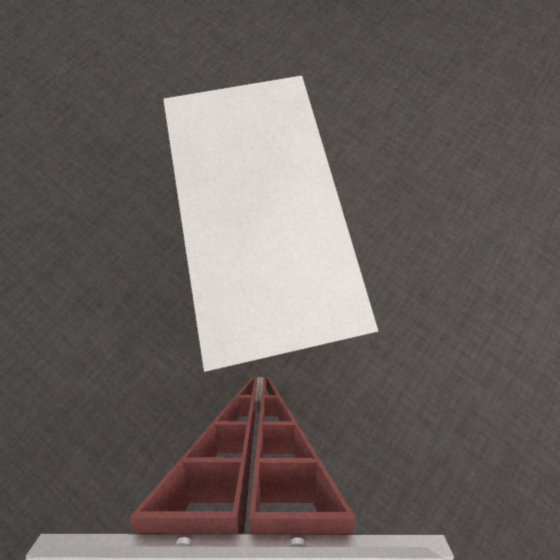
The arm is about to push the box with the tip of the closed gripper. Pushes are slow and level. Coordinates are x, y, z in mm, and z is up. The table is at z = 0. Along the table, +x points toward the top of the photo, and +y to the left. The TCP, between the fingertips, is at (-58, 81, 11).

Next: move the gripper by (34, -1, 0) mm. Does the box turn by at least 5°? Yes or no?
No
